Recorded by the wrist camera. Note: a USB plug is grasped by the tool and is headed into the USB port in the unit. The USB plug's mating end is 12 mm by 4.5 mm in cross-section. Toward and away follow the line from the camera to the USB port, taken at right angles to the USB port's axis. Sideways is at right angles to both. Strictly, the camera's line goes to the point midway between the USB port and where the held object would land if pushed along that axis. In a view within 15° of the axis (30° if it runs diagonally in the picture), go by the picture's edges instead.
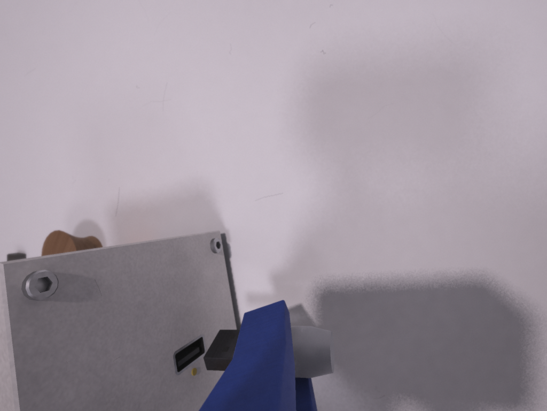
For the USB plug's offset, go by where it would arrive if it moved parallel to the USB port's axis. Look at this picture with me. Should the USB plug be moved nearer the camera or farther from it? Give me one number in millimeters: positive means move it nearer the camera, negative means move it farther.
+3.0 mm
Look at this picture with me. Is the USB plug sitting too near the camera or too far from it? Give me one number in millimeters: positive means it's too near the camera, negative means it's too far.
-3.0 mm
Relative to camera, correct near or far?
Near
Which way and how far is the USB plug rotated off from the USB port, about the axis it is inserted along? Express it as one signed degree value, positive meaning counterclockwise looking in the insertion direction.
+17°
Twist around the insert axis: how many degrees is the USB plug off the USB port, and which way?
17°, counterclockwise
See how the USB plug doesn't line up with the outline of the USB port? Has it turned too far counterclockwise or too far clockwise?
counterclockwise
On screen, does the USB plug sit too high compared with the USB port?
Yes
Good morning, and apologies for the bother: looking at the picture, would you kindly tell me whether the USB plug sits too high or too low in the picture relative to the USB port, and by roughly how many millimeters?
Too high, by 1.3 mm
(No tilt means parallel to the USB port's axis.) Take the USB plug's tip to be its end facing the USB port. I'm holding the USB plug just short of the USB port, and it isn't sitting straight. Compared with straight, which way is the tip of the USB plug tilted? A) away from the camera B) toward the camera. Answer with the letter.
B
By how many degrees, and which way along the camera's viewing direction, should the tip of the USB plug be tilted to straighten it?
10° away from the camera
